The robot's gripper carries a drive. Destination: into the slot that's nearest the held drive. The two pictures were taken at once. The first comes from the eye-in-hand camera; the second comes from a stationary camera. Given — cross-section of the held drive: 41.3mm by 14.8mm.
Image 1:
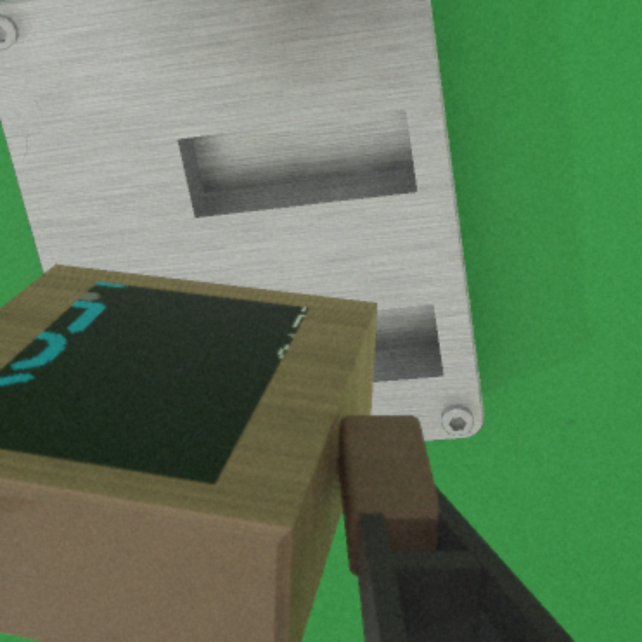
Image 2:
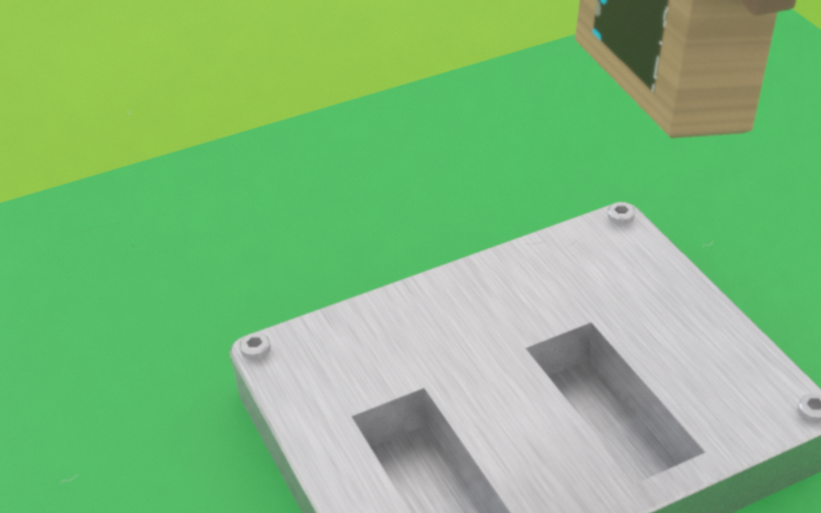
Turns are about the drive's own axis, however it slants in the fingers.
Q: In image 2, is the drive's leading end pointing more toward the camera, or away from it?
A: Away
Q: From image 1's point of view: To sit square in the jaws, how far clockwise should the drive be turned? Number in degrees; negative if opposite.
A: -2
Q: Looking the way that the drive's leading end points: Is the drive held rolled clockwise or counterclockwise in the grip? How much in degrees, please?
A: 2° clockwise
